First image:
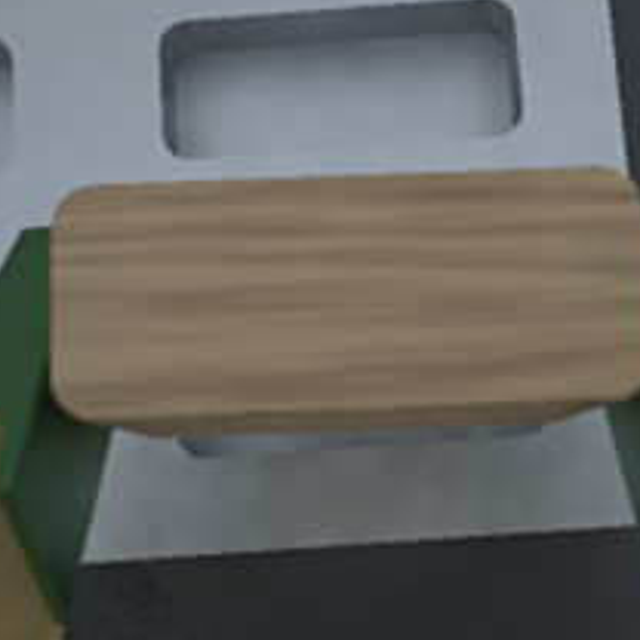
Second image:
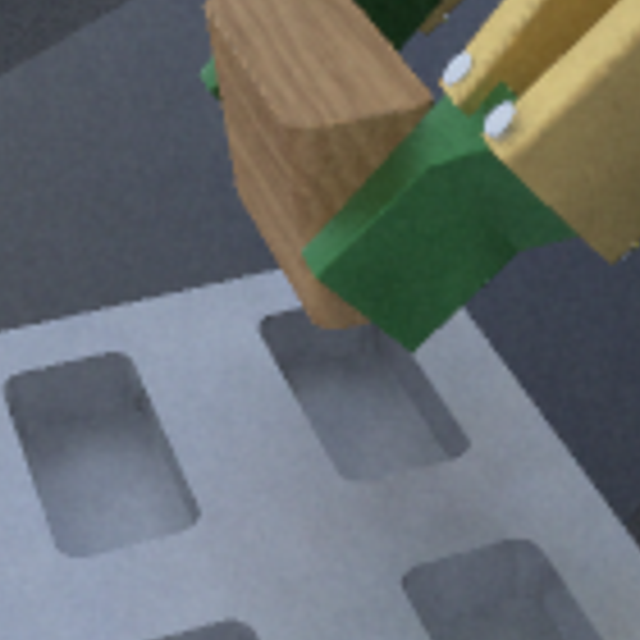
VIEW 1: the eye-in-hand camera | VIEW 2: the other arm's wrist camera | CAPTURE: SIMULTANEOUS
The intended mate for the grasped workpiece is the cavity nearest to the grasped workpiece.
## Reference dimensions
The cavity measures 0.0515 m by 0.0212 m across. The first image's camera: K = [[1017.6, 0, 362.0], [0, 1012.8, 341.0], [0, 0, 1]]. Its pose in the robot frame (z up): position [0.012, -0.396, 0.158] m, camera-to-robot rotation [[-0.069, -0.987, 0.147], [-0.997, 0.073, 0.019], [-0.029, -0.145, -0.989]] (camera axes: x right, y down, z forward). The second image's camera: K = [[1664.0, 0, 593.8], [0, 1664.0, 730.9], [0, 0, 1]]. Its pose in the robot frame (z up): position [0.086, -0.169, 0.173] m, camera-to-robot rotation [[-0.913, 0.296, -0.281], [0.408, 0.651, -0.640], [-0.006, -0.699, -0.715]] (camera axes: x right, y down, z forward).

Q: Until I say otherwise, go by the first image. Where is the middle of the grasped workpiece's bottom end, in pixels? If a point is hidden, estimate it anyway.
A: (352, 341)
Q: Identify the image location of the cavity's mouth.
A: (359, 370)
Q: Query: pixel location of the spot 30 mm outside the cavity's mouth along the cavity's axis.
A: (350, 337)
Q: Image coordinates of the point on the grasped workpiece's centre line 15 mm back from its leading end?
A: (351, 318)
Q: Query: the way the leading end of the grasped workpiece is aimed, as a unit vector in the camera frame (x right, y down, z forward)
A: [-0.01, 0.15, 0.99]
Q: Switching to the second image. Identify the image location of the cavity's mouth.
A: (358, 382)
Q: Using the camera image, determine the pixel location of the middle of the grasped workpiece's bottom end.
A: (338, 241)
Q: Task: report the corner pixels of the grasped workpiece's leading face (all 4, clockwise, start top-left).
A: (232, 185), (355, 161), (457, 304), (318, 335)
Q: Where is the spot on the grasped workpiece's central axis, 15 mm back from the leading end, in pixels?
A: (325, 145)
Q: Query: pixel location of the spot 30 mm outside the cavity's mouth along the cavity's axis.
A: (337, 210)
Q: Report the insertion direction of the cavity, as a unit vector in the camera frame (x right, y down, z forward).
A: [0.01, 0.70, 0.72]
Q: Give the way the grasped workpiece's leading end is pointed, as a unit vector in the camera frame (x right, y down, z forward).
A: [0.02, 0.72, 0.69]
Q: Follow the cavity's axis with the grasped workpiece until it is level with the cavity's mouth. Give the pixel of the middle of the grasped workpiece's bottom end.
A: (356, 383)
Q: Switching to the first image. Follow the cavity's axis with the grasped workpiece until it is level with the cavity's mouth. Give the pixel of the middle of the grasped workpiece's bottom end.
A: (359, 367)
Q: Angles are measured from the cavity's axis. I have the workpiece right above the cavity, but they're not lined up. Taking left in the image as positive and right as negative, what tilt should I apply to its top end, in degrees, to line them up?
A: 2°
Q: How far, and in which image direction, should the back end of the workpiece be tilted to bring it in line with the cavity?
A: 2° to the left
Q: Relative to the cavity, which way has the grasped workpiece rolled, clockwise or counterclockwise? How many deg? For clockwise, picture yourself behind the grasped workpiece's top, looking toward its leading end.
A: 2° clockwise
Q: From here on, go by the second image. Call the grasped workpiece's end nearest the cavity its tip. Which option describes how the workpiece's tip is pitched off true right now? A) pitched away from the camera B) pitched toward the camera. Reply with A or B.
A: B
